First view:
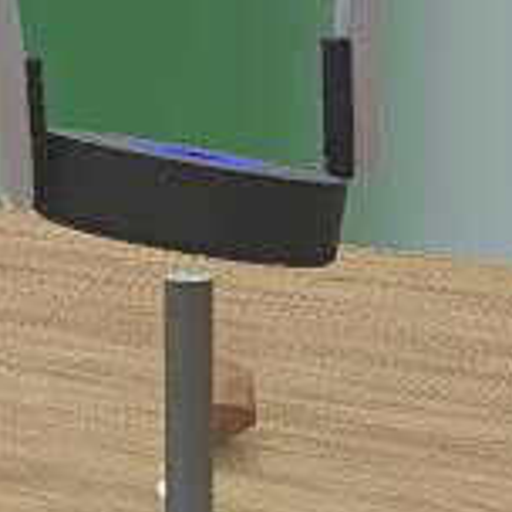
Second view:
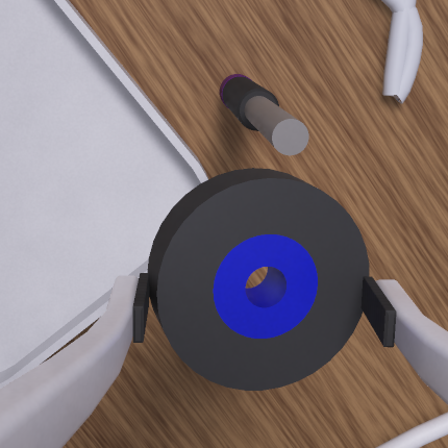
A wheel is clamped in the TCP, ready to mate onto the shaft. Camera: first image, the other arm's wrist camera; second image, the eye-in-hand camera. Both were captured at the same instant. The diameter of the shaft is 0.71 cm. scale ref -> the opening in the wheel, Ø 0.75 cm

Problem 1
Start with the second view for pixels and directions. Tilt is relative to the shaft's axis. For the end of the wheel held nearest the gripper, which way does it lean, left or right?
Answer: right
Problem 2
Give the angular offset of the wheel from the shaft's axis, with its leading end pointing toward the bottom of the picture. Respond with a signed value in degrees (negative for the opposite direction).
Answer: 0
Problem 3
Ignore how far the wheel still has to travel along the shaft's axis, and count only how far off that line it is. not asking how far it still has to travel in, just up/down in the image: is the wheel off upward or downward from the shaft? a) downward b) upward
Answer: a
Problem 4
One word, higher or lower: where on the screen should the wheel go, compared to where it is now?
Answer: higher
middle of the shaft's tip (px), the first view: [188, 276]
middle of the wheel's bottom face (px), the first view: [185, 239]
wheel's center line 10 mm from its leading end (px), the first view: [197, 159]
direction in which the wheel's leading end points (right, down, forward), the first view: [-0.17, 0.96, 0.21]
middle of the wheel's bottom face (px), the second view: [248, 269]
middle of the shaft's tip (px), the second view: [290, 137]
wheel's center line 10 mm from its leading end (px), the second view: [265, 286]
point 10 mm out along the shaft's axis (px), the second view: [299, 145]
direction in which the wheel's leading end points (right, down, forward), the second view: [-0.20, -0.20, 0.96]
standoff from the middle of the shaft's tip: 9.1 mm
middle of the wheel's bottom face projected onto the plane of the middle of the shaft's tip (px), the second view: [242, 254]
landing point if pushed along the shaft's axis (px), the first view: [185, 311]
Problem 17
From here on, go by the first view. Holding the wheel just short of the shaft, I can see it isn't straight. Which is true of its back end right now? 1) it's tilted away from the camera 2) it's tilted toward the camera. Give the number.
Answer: 1
